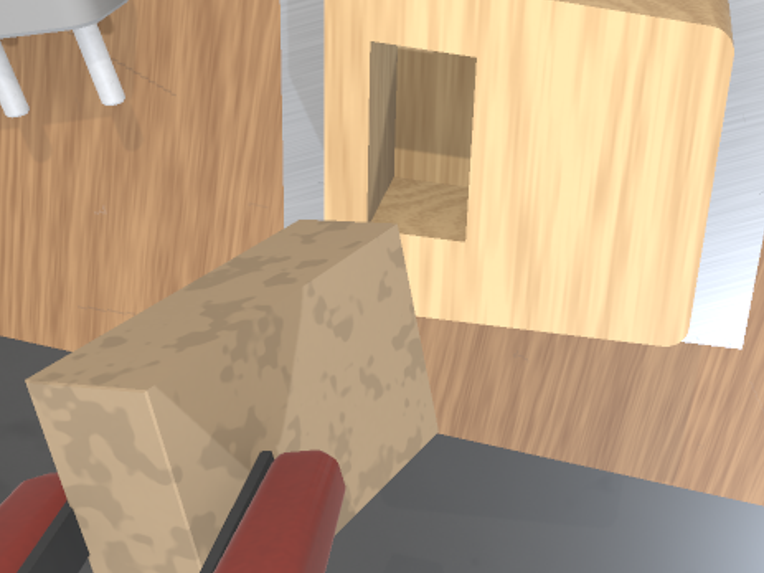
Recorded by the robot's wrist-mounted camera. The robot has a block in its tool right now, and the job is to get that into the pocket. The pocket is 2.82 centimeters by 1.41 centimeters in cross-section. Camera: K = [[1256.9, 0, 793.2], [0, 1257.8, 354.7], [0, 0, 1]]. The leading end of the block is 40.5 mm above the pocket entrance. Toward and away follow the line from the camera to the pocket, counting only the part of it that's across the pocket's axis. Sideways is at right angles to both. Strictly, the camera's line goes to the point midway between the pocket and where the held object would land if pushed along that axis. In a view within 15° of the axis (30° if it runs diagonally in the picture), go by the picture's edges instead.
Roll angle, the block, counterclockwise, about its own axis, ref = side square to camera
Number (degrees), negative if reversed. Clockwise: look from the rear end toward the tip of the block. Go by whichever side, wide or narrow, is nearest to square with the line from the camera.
-35
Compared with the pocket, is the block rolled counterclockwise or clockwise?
counterclockwise
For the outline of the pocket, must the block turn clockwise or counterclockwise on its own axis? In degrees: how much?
clockwise, 14°
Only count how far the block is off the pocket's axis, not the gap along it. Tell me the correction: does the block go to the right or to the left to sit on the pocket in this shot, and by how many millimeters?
To the left, 4.0 millimeters
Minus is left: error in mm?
4.0 mm
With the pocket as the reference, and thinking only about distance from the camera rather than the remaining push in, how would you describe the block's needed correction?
Closer to the camera
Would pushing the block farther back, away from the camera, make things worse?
Yes
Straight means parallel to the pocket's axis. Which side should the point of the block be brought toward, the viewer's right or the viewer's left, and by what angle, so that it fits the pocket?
The viewer's left, 18°
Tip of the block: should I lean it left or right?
Left.
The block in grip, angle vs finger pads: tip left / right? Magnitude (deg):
right, 18°
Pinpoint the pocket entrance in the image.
[420, 146]
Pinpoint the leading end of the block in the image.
[372, 327]
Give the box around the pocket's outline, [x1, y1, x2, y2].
[366, 41, 476, 242]
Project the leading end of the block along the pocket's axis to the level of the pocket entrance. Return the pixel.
[432, 190]
